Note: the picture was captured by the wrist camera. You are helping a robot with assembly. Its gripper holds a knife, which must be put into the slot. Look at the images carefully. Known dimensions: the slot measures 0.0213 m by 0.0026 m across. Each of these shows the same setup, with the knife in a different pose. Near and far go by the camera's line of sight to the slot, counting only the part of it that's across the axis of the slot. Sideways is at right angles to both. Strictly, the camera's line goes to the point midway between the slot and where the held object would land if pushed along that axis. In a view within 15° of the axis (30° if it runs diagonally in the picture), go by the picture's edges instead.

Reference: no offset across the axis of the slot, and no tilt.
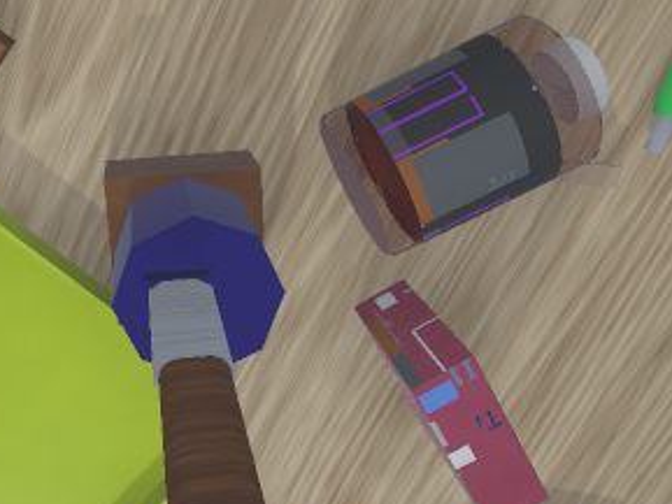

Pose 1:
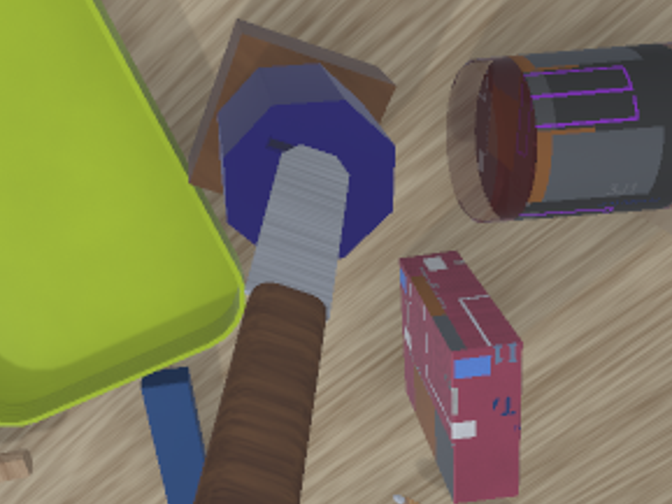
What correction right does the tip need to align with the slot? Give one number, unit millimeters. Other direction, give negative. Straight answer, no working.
-5
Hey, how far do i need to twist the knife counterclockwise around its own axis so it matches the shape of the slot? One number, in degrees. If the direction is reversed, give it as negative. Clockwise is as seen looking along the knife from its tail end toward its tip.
-4
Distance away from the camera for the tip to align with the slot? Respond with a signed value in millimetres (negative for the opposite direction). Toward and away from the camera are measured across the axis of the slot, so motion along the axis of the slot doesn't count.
5
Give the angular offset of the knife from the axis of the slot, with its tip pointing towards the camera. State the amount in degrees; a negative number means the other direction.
7
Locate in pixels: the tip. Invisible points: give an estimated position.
(318, 150)
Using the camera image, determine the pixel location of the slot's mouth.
(301, 153)
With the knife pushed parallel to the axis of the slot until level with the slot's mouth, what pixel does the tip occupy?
(309, 132)
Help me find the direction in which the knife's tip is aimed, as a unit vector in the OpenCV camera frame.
[0.23, -0.61, 0.76]

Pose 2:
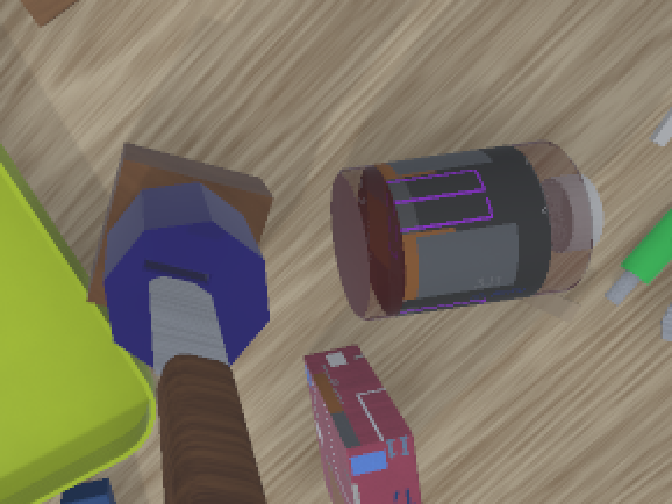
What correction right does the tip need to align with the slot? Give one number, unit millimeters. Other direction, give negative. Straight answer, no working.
0
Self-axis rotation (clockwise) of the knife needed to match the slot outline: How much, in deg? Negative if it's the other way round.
0
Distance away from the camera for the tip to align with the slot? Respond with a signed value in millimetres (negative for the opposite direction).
0
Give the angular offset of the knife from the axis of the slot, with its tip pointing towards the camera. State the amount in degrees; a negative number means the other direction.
0
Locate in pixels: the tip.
(178, 280)
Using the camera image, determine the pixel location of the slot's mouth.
(177, 272)
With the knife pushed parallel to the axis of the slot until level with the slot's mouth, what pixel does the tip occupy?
(177, 271)
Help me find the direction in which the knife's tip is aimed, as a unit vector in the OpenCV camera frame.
[-0.07, -0.32, 0.95]

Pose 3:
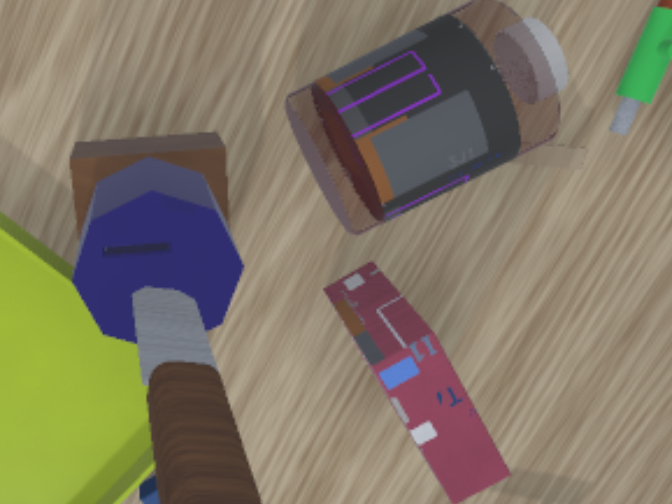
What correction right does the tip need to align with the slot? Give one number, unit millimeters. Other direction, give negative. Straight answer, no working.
-7
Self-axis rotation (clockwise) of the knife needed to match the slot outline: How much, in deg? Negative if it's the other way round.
-13
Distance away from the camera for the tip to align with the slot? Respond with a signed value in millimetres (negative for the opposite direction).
-10
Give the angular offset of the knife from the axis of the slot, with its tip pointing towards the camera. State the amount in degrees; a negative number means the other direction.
-1
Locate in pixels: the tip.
(161, 289)
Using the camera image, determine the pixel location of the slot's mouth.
(137, 249)
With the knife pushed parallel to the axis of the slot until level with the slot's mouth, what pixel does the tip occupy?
(160, 275)
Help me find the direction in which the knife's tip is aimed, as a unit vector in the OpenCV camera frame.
[-0.11, -0.30, 0.95]

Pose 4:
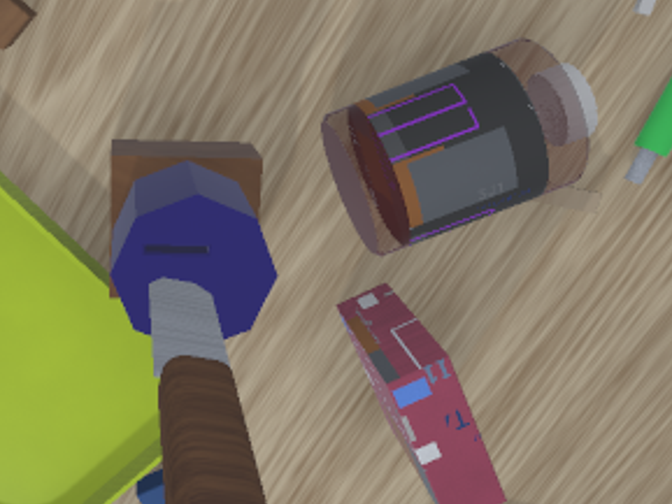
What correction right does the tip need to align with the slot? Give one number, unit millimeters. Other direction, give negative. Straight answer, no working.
1
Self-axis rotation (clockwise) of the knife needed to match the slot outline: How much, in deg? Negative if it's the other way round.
-10
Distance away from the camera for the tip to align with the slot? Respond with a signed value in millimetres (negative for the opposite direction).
-5
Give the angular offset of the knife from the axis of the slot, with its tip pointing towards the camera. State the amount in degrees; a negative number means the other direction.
0
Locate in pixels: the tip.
(178, 281)
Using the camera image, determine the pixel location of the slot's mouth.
(177, 250)
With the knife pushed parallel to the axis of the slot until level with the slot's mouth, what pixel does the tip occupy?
(175, 262)
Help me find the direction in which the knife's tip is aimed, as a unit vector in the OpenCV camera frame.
[-0.07, -0.31, 0.95]

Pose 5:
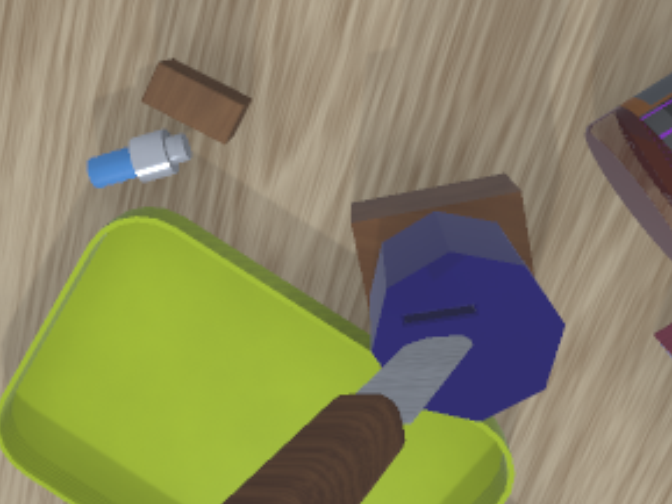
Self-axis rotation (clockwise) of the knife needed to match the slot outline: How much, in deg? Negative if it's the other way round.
2
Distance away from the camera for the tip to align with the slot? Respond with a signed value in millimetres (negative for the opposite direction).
-3
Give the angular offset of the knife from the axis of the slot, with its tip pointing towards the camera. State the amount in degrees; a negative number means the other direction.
-9
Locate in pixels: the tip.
(445, 337)
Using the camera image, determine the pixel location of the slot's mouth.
(439, 315)
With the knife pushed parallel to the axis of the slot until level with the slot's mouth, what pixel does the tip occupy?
(441, 324)
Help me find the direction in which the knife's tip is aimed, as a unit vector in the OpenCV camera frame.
[0.53, -0.19, 0.82]
